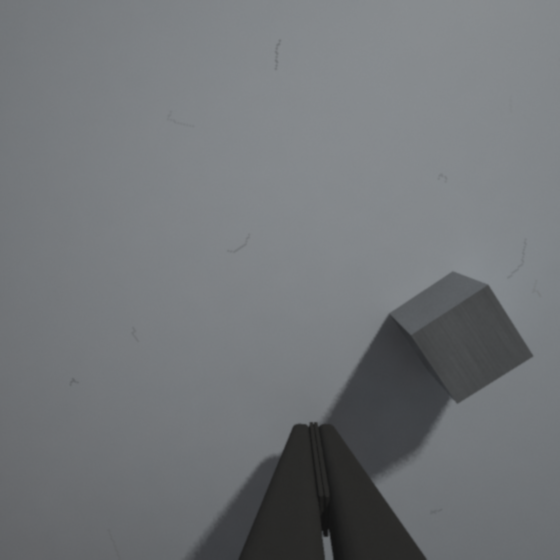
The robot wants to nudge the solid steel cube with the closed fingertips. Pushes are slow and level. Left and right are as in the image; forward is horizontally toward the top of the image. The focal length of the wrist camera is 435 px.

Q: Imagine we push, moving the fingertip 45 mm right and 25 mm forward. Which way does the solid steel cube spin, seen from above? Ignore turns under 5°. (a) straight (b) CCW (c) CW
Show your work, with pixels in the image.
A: The push goes from [312, 438] to [472, 357].
In the image, it goes mostly right.
The center of mass is at [454, 332]. Projected to the push's height, it's at [450, 330].
The push's line passes below the center of mass.
Pushing right, below the center of mass, turns it counterclockwise.
Answer: b

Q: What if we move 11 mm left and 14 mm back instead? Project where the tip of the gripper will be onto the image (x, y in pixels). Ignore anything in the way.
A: [274, 480]
